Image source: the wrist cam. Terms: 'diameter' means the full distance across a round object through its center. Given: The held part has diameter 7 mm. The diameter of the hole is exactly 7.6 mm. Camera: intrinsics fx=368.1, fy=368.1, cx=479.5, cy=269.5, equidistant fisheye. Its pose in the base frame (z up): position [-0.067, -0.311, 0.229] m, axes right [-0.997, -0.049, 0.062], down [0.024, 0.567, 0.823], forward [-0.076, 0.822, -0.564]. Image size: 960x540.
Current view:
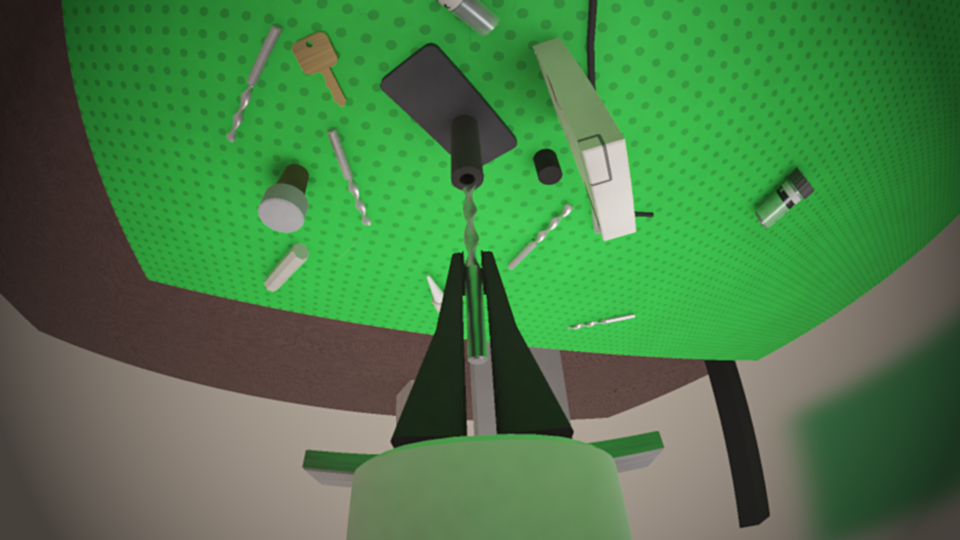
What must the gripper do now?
Shift the held part 1 mm left and 1 mm closer to the camera. Then push it straight in.
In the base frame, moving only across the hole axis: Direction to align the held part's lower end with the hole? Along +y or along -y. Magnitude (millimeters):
1 mm -y
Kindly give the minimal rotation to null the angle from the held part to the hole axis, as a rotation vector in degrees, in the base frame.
[-1, -1, 0]
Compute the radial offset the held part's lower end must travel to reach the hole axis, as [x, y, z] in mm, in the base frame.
[0.6, -0.6, 0.0]
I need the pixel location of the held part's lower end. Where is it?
(469, 187)
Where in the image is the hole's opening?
(467, 179)
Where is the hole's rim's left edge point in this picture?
(459, 180)
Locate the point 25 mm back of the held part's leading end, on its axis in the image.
(471, 225)
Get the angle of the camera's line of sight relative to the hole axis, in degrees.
42
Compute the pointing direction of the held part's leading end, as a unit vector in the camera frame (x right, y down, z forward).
[-0.05, -0.82, 0.58]
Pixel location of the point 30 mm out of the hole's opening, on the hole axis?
(470, 224)
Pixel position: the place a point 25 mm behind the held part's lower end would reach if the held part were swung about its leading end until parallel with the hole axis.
(471, 225)
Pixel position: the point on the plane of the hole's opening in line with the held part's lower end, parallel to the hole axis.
(468, 180)
